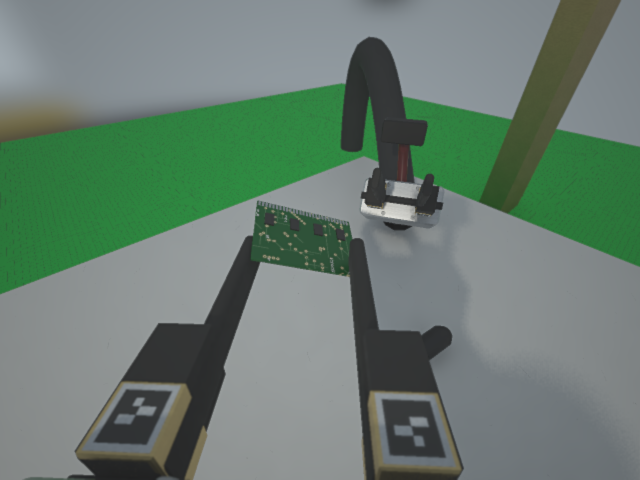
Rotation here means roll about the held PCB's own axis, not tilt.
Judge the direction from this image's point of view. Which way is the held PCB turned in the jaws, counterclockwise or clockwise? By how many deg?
21° clockwise

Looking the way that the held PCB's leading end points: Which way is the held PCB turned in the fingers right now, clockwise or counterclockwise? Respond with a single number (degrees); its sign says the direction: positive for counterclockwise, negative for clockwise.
-21
